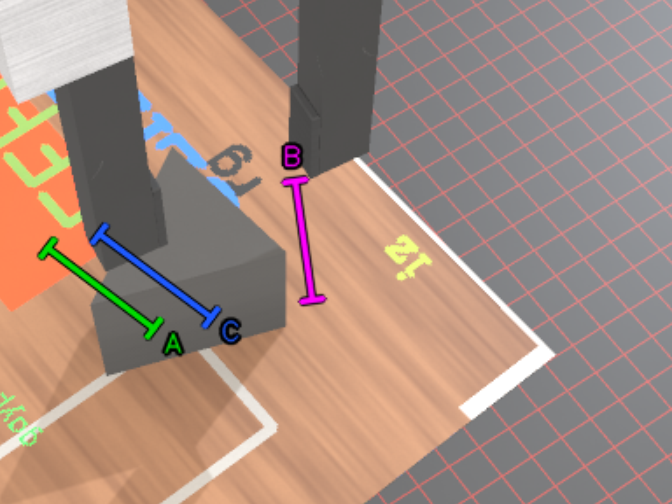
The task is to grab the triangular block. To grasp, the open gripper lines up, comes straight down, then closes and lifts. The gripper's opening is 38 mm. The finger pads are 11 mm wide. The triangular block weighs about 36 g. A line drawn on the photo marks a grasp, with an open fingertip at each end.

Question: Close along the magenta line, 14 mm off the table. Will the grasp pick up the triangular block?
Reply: No
